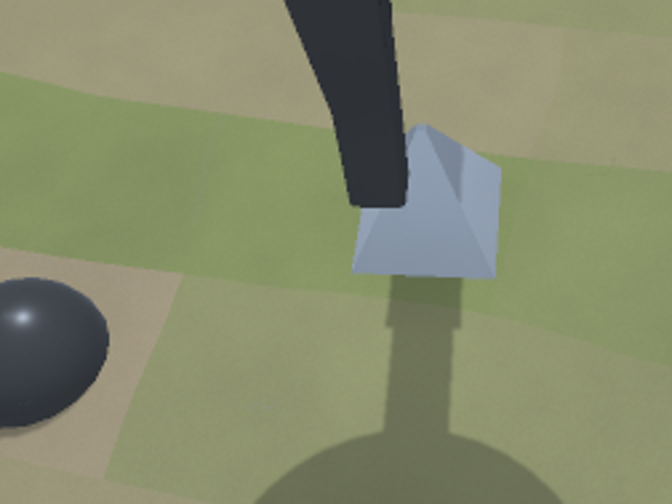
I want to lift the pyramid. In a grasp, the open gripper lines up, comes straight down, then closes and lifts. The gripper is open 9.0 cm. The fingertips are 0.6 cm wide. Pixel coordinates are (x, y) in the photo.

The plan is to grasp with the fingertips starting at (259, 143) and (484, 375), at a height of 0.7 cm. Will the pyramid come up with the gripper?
No
